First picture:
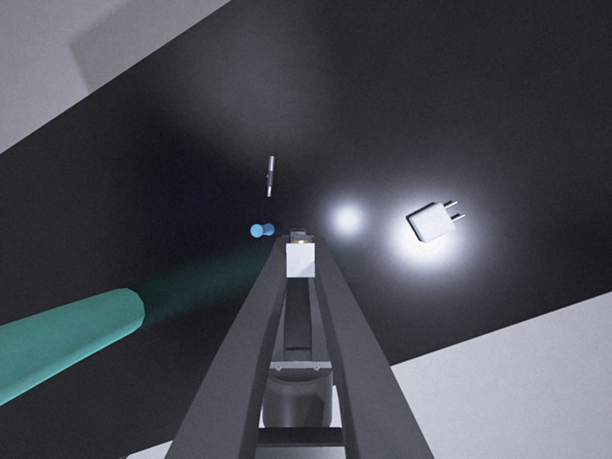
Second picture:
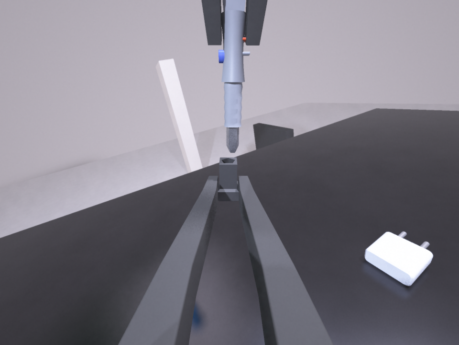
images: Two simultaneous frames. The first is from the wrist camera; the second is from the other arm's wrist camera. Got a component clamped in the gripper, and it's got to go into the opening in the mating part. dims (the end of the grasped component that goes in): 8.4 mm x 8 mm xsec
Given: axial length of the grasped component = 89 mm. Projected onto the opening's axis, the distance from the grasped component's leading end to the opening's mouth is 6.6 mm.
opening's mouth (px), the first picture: (297, 239)
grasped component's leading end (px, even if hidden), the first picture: (301, 239)
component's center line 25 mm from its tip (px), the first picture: (301, 243)
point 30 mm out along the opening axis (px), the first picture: (297, 243)
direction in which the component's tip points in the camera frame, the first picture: [-0.02, -0.07, 1.00]
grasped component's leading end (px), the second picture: (232, 151)
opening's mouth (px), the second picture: (228, 160)
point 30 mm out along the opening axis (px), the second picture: (228, 117)
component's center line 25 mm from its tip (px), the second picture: (232, 114)
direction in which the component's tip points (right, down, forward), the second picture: [0.00, 0.89, 0.46]
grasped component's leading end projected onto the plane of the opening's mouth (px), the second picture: (232, 160)
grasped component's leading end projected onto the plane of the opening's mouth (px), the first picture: (301, 239)

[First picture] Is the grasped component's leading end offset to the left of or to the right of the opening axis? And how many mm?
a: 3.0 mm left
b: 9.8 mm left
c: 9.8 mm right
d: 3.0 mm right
d

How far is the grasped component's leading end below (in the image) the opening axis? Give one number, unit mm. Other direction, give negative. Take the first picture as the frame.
0.0
